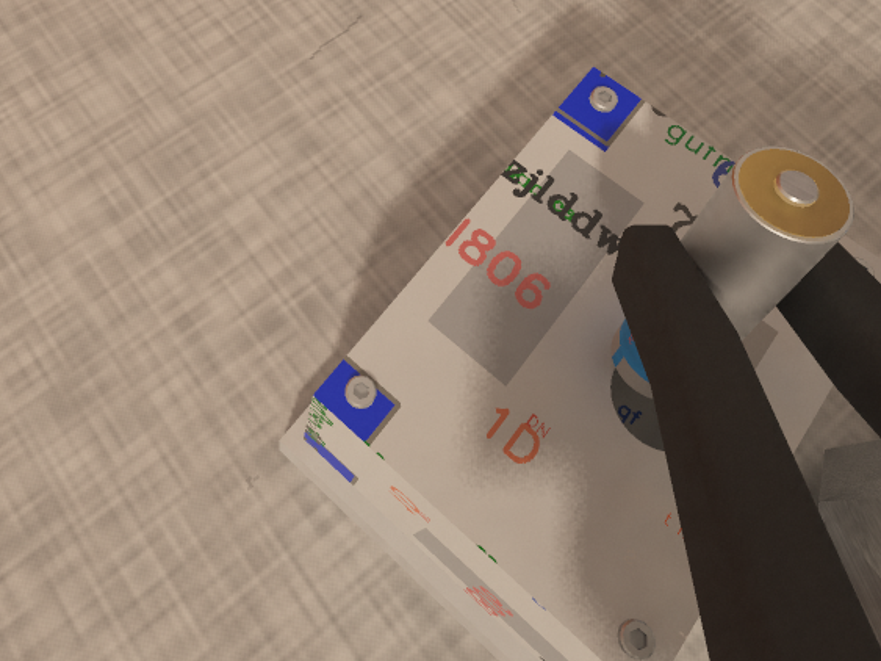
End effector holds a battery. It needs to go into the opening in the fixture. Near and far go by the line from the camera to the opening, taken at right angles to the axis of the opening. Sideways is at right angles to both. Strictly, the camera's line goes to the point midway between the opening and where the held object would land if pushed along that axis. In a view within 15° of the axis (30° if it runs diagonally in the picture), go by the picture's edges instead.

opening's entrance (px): [662, 397]
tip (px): [654, 359]
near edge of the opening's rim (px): [621, 422]
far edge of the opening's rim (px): [702, 373]
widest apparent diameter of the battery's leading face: 97 px
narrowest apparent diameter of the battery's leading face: 73 px
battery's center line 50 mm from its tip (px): [793, 191]
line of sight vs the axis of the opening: 25.1 degrees
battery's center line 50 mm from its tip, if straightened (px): [812, 256]
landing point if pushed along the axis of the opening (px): [651, 361]
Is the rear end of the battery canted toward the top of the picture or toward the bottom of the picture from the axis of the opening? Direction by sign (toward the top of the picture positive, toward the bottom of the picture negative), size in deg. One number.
8.5
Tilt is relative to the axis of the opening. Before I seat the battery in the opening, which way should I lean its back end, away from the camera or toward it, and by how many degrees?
Toward the camera, by 5.3 degrees.
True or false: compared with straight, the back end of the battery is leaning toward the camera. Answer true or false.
false
